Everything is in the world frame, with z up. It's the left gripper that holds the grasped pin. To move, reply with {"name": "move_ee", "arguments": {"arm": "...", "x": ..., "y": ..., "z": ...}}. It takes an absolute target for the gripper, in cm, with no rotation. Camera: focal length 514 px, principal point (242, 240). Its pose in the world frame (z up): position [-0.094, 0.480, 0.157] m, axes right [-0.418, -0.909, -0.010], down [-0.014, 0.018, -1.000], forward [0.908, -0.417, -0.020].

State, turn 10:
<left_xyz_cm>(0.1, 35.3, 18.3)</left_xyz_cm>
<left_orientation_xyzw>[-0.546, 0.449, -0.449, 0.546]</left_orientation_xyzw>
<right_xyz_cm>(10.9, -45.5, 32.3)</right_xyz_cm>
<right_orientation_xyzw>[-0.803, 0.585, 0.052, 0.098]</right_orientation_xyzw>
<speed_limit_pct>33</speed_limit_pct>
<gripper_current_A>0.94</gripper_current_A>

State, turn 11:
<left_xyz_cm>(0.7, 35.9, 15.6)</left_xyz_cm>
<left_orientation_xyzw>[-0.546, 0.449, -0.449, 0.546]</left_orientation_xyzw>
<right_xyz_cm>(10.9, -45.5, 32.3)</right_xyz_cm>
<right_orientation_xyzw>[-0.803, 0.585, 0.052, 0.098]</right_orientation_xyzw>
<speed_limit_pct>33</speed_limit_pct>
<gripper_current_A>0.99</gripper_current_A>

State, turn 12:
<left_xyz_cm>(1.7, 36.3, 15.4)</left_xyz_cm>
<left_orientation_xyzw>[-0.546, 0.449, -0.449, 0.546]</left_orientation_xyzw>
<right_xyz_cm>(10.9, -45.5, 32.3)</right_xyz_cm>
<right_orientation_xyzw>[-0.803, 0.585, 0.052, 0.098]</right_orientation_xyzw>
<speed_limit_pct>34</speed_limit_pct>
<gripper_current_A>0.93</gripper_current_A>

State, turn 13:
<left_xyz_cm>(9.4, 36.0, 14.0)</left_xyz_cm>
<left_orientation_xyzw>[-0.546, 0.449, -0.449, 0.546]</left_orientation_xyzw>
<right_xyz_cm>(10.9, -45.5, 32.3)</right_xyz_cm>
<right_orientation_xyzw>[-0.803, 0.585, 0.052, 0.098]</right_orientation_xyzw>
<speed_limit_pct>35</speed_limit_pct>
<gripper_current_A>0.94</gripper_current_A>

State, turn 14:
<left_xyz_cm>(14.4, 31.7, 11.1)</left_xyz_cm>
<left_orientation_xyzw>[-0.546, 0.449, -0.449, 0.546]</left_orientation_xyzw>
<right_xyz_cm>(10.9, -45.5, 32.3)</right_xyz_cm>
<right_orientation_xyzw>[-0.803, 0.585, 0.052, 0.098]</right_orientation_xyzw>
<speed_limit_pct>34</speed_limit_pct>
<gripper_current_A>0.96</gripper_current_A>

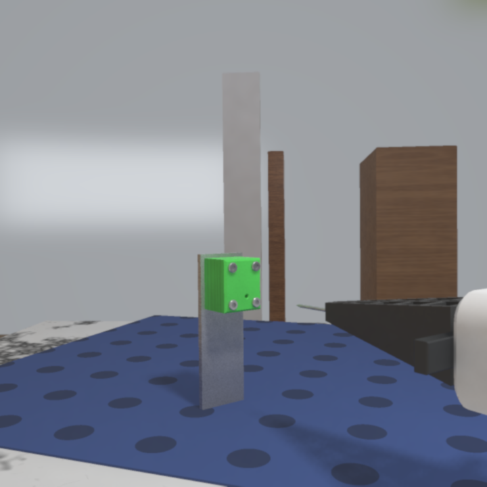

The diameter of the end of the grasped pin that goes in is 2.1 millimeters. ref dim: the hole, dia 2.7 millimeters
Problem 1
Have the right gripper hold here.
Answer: {"name": "move_ee", "arguments": {"arm": "right", "x": 10.9, "y": -45.5, "z": 32.3}}
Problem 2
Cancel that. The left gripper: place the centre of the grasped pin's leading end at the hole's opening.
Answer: {"name": "move_ee", "arguments": {"arm": "left", "x": 19.4, "y": 32.7, "z": 11.1}}
